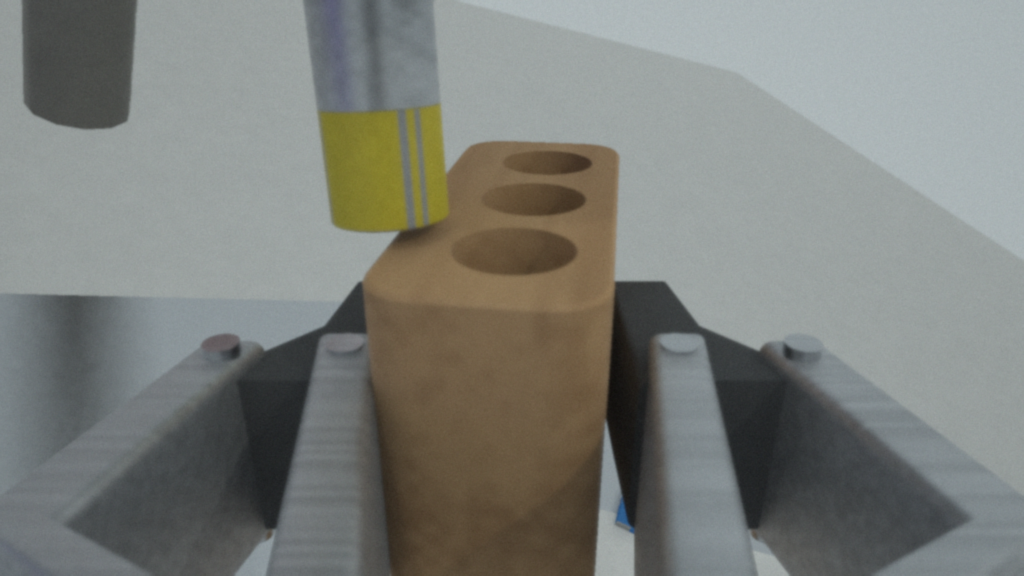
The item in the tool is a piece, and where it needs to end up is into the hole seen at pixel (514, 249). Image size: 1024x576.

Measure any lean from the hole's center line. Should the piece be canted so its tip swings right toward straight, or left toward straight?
Left
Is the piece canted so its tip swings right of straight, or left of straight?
Right
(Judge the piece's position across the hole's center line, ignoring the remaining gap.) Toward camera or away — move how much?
7.1 mm toward the camera.
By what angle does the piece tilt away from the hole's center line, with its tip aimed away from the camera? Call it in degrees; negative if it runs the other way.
-6
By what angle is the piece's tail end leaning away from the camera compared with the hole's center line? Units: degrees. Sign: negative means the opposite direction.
+6
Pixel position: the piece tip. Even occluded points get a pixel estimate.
[391, 219]
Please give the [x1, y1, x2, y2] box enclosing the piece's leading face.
[331, 206, 448, 234]
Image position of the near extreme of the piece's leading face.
[386, 233]
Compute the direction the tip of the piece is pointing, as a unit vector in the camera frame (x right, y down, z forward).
[0.04, 0.94, 0.33]
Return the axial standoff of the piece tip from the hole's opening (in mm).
1.7
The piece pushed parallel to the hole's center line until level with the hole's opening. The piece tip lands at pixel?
[392, 232]
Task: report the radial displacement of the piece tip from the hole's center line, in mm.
16.2
